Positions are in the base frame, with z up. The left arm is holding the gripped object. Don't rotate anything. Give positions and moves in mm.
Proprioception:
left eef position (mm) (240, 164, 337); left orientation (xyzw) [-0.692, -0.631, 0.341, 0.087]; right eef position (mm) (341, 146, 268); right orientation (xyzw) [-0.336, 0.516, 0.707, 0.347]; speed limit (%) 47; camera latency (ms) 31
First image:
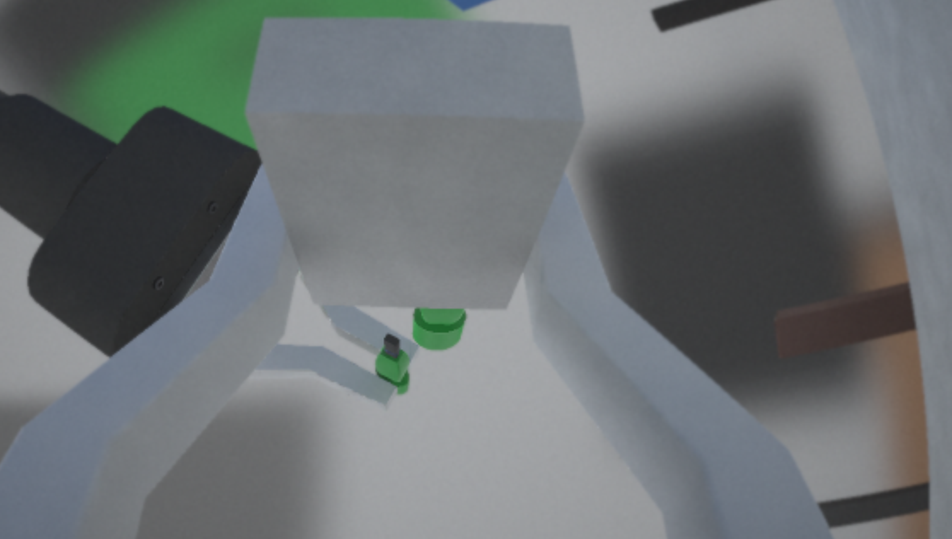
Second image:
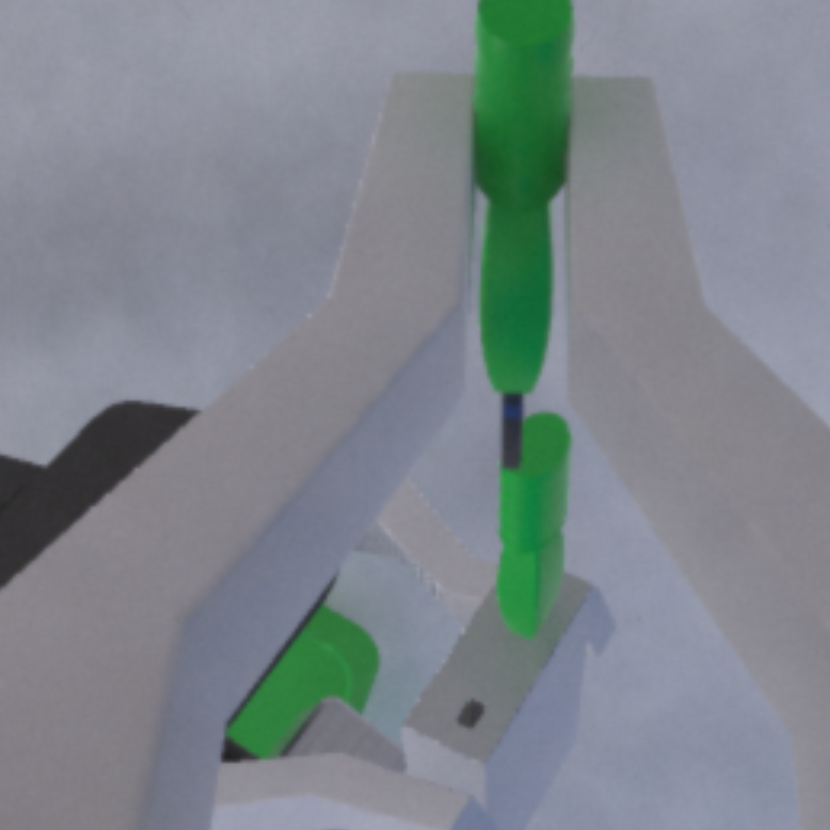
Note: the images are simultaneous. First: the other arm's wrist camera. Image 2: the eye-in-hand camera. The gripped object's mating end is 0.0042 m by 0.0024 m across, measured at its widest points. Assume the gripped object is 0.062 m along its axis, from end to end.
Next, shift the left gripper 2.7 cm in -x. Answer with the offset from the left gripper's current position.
(-27, 0, 0)
